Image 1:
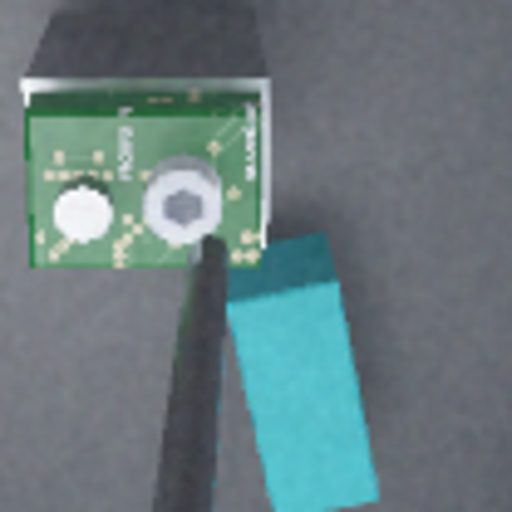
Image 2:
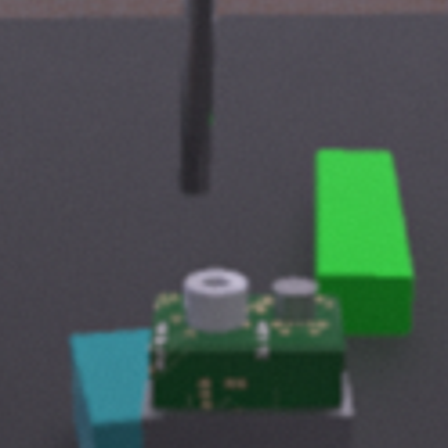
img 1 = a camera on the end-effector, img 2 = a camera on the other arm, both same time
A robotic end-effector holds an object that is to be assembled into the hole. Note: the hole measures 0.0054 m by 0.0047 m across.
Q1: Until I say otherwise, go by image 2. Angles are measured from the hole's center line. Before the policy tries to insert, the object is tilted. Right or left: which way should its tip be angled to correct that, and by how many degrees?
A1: Right, 3 degrees

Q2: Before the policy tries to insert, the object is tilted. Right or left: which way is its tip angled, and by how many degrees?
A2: Left, 3 degrees

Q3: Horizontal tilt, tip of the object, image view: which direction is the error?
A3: Left

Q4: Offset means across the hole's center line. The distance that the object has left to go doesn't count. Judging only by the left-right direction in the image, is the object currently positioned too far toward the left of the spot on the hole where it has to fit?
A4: Yes

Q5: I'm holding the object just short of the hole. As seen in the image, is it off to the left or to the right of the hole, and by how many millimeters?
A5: To the left, 3.2 mm
